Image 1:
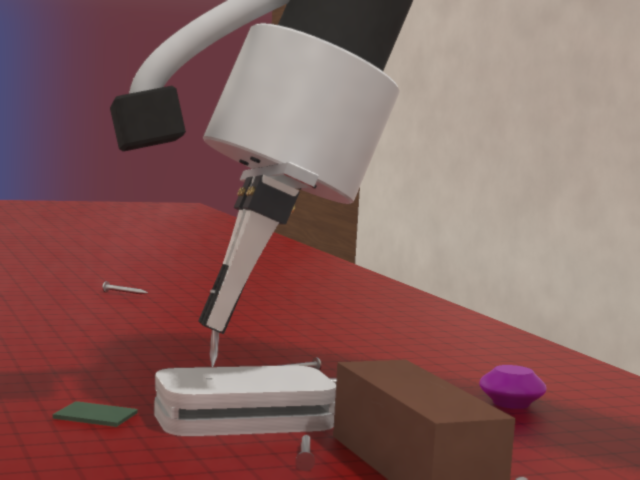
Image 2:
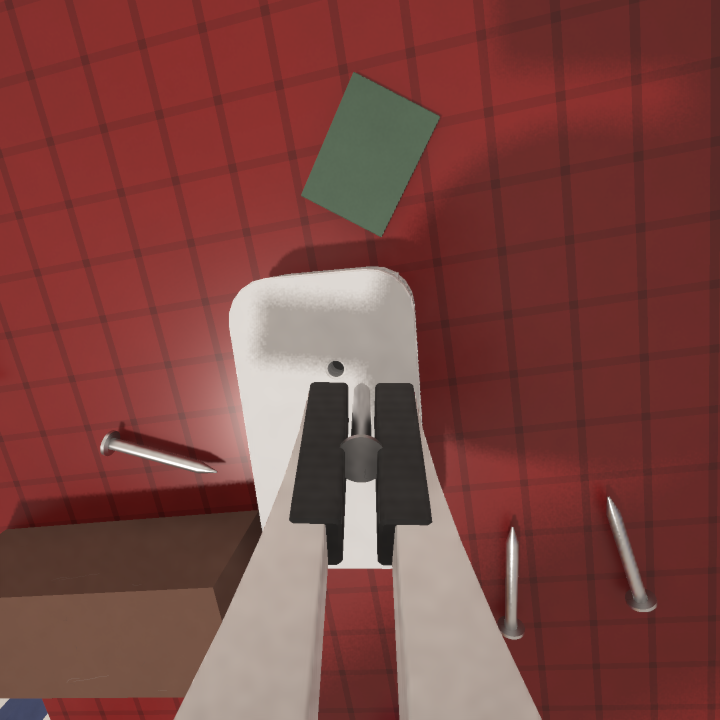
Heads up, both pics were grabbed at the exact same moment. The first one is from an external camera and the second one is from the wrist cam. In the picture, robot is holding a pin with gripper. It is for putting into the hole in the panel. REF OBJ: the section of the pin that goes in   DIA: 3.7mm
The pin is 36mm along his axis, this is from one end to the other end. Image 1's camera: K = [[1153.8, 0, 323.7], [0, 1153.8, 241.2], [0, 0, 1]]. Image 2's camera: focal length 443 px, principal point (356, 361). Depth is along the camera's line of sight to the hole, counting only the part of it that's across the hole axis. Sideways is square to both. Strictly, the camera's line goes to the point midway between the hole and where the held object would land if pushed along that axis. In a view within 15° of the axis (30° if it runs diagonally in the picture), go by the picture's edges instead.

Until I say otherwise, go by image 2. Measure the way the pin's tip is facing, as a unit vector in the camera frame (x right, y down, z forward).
[0.01, -0.29, 0.96]
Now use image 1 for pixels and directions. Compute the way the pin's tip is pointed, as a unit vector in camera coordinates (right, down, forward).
[-0.08, 1.00, 0.01]
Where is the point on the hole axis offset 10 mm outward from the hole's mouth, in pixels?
(210, 357)
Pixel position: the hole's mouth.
(209, 378)
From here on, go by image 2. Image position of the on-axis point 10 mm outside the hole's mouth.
(328, 380)
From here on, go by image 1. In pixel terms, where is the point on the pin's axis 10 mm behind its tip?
(214, 345)
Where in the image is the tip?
(212, 366)
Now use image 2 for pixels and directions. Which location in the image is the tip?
(361, 383)
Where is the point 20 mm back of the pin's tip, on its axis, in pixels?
(361, 418)
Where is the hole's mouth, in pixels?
(335, 369)
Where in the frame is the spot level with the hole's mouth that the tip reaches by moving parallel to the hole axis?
(363, 378)
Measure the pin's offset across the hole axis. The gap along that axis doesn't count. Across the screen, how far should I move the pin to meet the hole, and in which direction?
7.2 mm to the left
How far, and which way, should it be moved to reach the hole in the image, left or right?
7.2 mm left
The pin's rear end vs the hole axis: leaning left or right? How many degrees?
7 deg right
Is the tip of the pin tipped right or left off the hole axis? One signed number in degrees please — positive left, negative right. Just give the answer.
7
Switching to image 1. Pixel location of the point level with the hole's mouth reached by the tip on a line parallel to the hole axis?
(212, 374)
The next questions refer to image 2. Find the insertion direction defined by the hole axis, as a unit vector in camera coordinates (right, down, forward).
[0.12, -0.24, 0.96]
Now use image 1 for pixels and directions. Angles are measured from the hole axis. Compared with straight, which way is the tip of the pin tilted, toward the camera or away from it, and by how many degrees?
Toward the camera, 7°
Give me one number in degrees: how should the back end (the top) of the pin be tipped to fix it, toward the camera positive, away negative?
+7°
